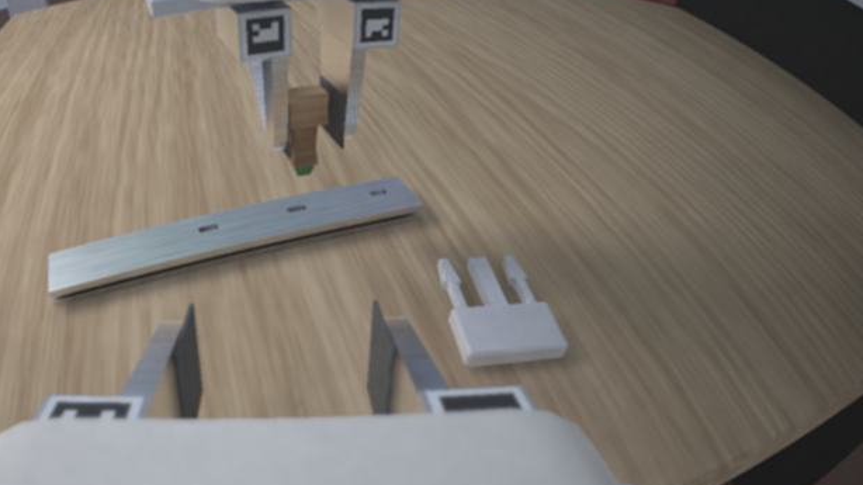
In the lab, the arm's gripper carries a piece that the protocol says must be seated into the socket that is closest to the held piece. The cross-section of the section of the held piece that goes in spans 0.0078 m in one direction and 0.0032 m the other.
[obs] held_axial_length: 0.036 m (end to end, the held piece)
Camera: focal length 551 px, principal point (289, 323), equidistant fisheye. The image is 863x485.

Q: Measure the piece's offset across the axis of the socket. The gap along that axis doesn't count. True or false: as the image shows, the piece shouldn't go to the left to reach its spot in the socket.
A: False
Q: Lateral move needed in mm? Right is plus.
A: -3.0 mm
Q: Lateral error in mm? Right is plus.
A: 3.0 mm
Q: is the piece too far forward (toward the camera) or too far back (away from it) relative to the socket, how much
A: too far forward, 8.3 mm
